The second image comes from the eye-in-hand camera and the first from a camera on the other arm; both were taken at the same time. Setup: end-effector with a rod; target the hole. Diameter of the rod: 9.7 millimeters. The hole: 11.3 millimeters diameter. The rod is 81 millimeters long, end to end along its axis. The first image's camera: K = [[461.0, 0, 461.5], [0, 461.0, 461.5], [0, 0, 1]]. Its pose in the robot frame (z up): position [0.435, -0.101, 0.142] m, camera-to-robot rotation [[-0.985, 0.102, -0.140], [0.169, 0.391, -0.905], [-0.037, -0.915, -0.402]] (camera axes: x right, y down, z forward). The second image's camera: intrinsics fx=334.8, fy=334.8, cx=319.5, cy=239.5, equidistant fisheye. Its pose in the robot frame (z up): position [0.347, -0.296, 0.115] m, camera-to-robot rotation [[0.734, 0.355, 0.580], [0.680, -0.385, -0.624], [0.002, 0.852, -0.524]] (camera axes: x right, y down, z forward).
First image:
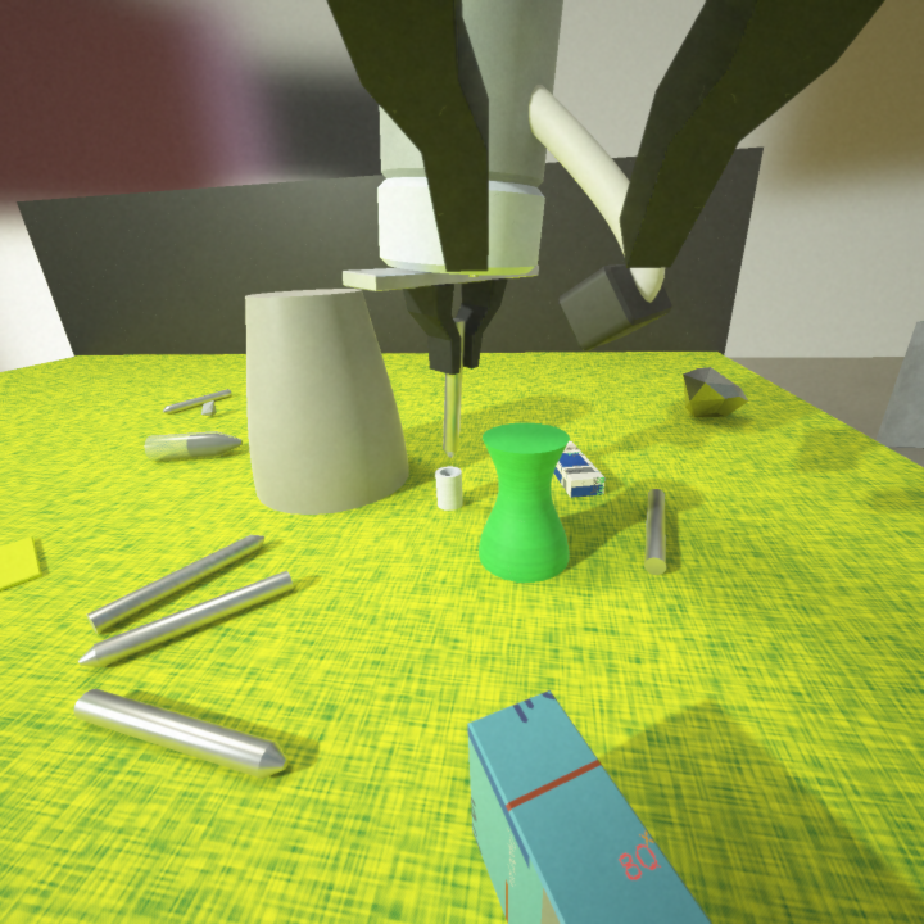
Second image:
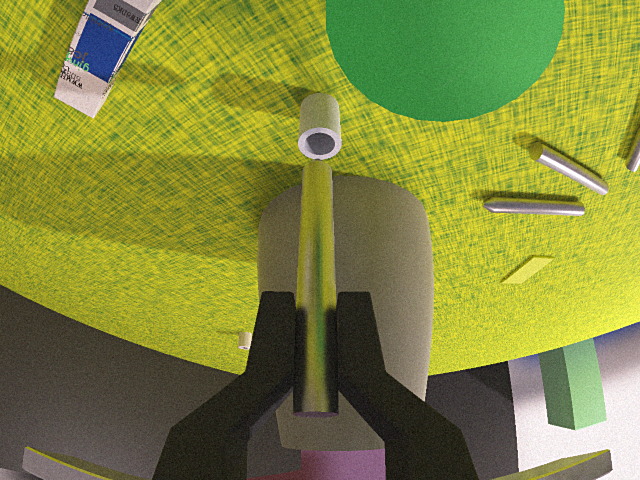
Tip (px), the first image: x=450, y=456
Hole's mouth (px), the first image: x=448, y=472
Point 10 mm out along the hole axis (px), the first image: x=447, y=457
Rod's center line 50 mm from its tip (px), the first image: x=453, y=376
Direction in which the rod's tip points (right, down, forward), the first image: [-0.05, 0.89, 0.46]
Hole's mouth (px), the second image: x=319, y=144
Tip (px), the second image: x=317, y=161
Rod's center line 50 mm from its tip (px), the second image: x=316, y=290
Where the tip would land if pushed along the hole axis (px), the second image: x=317, y=141
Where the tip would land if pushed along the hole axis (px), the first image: x=451, y=472
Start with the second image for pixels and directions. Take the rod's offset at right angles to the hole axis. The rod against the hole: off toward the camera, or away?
toward the camera
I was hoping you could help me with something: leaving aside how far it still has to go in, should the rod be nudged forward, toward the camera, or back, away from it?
back
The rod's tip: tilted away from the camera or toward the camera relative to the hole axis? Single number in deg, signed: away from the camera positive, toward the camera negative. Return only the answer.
6
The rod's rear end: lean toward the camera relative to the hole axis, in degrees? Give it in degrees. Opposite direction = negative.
6
